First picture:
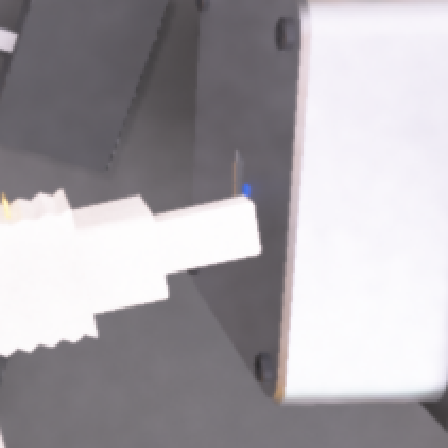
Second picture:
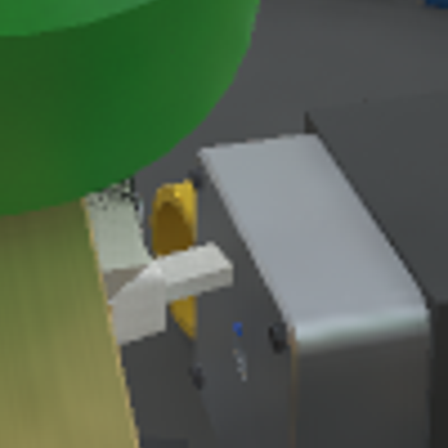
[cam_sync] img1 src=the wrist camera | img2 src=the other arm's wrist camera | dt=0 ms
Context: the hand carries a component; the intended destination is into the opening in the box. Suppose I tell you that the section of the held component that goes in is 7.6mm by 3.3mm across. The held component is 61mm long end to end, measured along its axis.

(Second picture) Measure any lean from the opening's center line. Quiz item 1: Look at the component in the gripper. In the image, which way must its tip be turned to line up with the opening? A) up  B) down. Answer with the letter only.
B

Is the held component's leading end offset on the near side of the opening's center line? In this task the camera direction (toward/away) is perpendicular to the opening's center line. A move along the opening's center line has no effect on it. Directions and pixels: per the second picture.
Yes

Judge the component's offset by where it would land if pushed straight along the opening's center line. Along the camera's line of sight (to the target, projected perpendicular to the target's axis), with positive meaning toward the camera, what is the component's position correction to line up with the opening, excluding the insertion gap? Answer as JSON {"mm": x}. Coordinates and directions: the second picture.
{"mm": -12.2}

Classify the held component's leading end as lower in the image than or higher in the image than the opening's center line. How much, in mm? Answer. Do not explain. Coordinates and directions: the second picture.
15.2 mm higher

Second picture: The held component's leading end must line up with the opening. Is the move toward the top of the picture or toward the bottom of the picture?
Down

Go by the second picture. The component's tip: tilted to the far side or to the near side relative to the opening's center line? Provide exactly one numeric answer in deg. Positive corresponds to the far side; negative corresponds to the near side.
+9

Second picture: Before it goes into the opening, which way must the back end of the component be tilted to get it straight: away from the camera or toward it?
The back end must be tilted 9° away from the camera.
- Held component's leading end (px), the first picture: (253, 224)
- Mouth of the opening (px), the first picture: (238, 181)
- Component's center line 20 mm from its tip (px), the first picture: (109, 255)
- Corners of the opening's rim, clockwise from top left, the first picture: (235, 150), (243, 157), (240, 211), (233, 203)
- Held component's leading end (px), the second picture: (223, 262)
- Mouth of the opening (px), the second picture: (239, 353)
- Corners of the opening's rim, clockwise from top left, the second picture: (232, 328), (246, 358), (246, 380), (232, 349)
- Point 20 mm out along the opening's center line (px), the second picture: (127, 372)
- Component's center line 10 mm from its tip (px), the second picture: (170, 278)
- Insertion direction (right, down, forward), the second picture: [0.97, -0.08, 0.23]
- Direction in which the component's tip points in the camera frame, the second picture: [0.90, -0.14, 0.40]
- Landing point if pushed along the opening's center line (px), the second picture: (241, 260)
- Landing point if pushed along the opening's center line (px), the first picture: (276, 223)

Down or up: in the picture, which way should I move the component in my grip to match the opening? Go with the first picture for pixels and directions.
up

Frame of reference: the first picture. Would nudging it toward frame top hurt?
No
